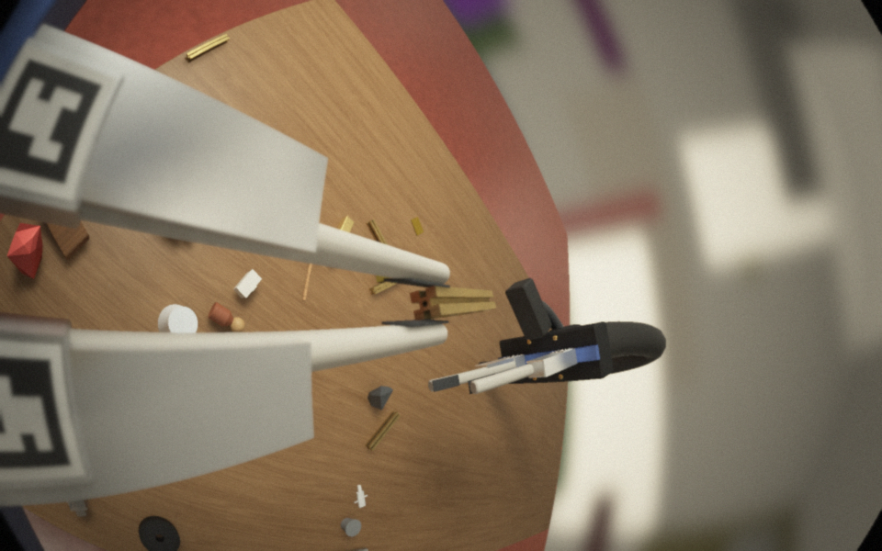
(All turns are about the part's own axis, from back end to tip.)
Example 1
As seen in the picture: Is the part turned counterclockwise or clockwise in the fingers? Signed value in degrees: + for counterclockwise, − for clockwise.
16
